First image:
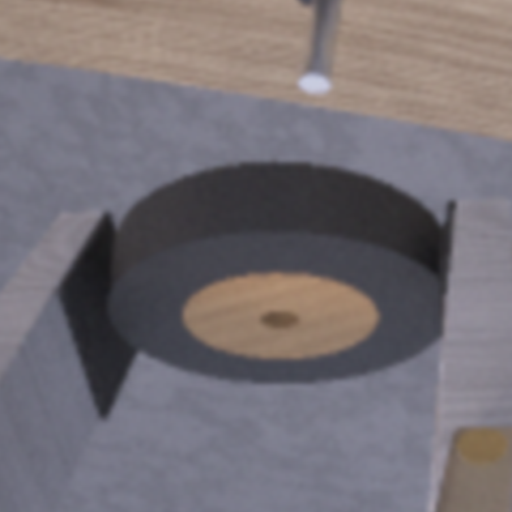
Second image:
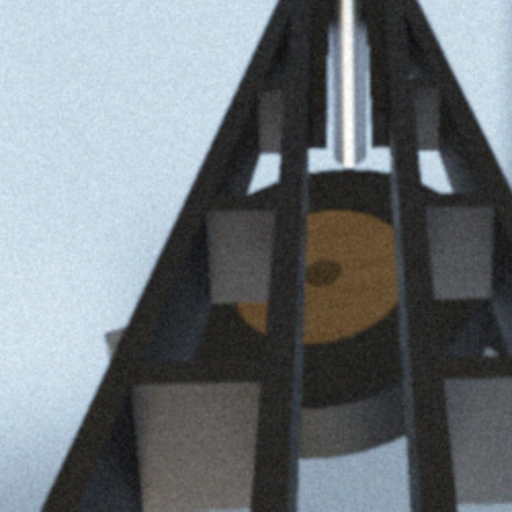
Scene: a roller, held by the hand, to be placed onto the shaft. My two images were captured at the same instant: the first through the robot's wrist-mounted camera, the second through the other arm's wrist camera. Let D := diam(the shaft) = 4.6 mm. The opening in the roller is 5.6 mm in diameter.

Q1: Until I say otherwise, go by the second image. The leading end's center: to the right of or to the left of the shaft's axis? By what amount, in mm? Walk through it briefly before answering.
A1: Leading end at (322, 272), shaft at (349, 154)
Gap along the axis ≈ 25.1 mm
Pushed straight on, it lands at (318, 138)
Its miss has a component of 30.4 px to the left
Scale that way ≈ 7.44 px/mm
Offset = 30.4 / 7.44 = 4.1 mm
Answer: left, 4.1 mm

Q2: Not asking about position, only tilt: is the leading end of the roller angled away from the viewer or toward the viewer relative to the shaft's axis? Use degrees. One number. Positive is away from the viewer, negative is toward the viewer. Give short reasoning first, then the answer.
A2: Leading end at (322, 272)
10 mm back along its center line: (333, 322)
If it were straight, that would be at (323, 321)
The difference has a component of 1.2 px toward the viewer
At about 5.21 px/mm, that's 1.2 / 5.21 = 0.2 mm
Its tail end leans asin(0.2 / 10) = 1° that way, so its leading end points away from the viewer
Answer: 1

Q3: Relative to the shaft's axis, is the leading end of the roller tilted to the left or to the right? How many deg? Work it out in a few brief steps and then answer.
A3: Leading end at (322, 272)
10 mm back along its center line: (333, 322)
If it were straight, that would be at (323, 321)
The difference has a component of 9.5 px to the right
At about 6.73 px/mm, that's 9.5 / 6.73 = 1.4 mm
Its tail end leans asin(1.4 / 10) = 8° that way, so its leading end points to the left
Answer: left, 8°

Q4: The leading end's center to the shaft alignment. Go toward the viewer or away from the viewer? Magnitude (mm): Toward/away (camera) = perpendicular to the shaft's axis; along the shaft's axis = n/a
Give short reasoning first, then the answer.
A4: The second image: leading end at (322, 272), shaft at (349, 154)
The first image: leading end at (281, 252), shaft at (314, 84)
Let g be the gap along the axis, d the offset away from the second image's camera, and s the offset to the right in the second image
s ≈ -4.1 mm
In the second image it looks 16.8 mm out along the axis: 0.76 g - 0.65 d - 0.01 s = 16.8
In the first image it looks 23.8 mm out along the axis: 0.84 g + 0.45 d - 0.31 s = 23.8
Solving: g = 25.0 mm, d = 3.4 mm
Answer: toward, 3.4 mm

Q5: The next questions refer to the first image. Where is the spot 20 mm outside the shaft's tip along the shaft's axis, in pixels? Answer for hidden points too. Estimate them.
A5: (297, 205)

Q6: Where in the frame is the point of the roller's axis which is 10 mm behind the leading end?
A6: (280, 317)

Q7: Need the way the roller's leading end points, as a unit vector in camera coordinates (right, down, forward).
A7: [-0.09, -0.89, 0.44]

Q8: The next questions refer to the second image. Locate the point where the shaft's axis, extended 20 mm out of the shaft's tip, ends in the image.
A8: (350, 263)

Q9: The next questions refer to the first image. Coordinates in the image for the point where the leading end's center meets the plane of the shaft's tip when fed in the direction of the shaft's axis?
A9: (303, 101)

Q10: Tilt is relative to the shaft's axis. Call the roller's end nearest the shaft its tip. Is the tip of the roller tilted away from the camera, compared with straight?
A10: Yes

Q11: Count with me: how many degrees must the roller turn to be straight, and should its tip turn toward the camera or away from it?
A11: 6 degrees, toward the camera.
